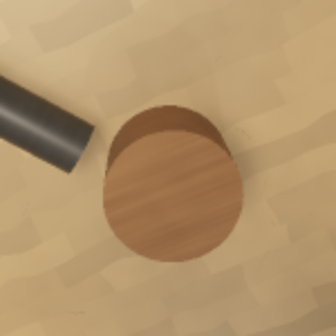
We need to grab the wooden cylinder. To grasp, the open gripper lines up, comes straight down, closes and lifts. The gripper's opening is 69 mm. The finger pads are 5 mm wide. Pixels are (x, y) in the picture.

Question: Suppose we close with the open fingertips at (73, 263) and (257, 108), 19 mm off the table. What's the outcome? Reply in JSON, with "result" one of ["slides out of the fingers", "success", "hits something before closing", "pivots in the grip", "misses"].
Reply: {"result": "success"}
